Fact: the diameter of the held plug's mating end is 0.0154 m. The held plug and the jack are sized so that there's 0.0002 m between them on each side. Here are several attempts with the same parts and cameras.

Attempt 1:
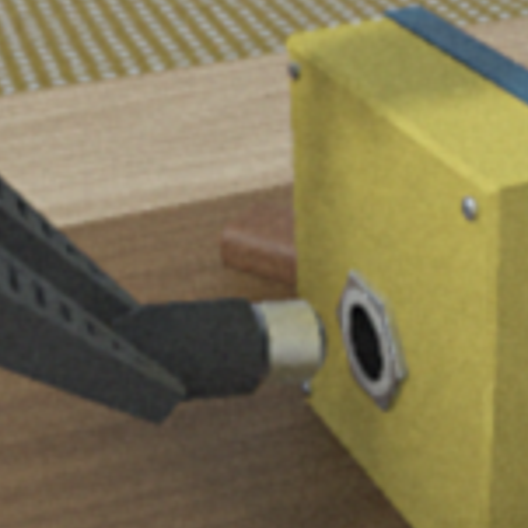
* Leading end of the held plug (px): [316, 340]
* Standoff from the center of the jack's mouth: 8.5 mm

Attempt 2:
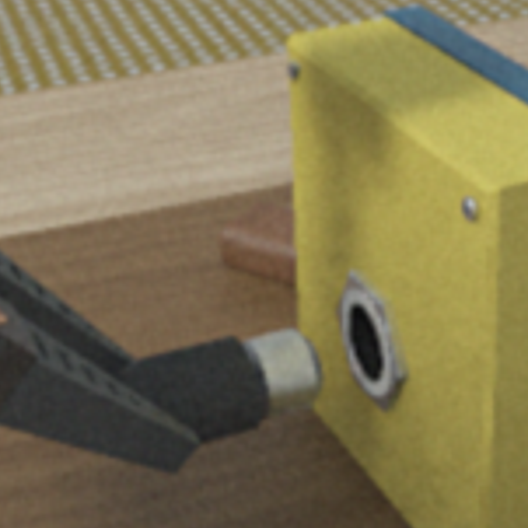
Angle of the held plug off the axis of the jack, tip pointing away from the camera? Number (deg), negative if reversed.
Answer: 0
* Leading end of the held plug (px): [311, 364]
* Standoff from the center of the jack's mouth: 8.9 mm

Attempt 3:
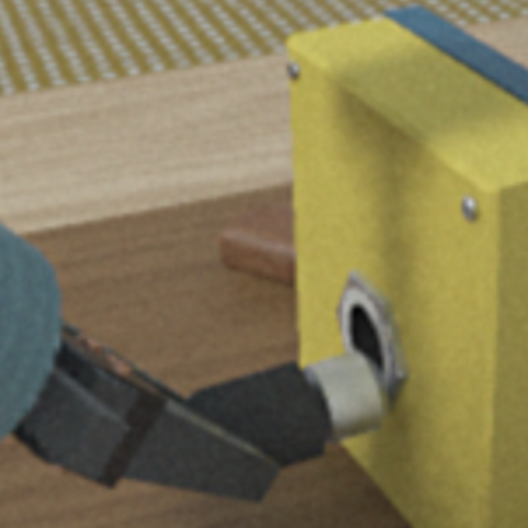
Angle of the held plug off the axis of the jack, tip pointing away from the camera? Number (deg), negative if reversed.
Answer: -5
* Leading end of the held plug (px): [376, 386]
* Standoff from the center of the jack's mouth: 1.3 mm

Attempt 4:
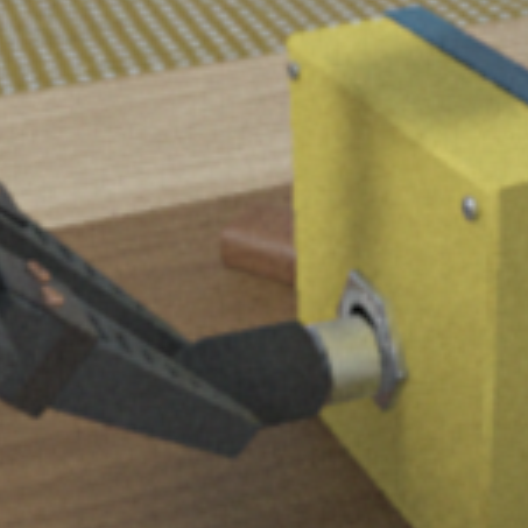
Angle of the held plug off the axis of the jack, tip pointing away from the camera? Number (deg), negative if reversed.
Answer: 2
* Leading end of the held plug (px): [373, 353]
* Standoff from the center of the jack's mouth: 0.5 mm

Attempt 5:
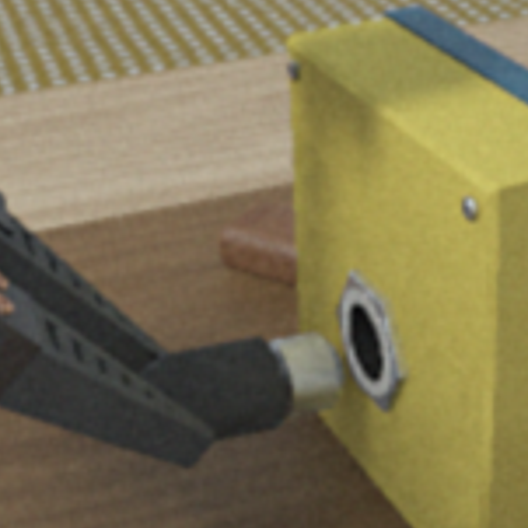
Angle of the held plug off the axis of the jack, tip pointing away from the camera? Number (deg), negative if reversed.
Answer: 4
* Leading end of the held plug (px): [331, 368]
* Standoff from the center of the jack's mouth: 2.6 mm

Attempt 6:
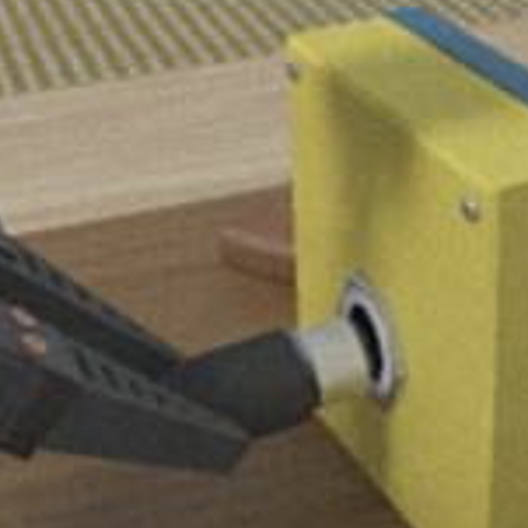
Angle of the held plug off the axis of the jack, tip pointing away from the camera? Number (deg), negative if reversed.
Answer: -4
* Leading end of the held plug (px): [361, 351]
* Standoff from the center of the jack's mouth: 0.8 mm

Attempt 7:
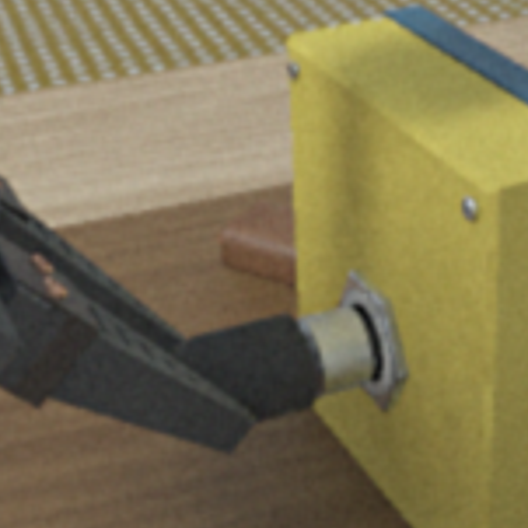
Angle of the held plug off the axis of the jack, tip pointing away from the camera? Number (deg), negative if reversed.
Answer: 0
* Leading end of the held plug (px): [364, 342]
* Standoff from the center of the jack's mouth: 0.2 mm

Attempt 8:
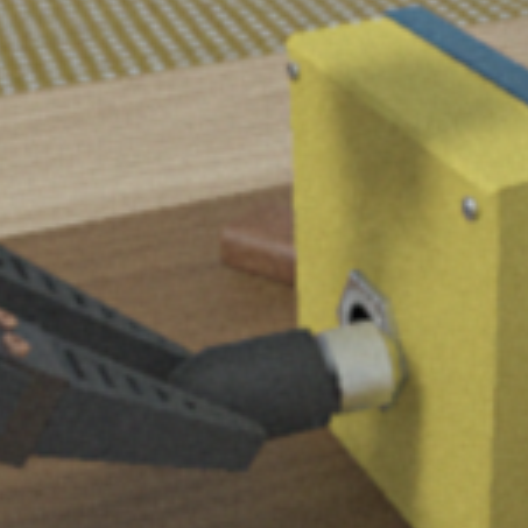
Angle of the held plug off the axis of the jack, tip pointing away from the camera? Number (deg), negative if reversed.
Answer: -4
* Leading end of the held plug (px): [388, 360]
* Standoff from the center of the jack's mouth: 1.7 mm
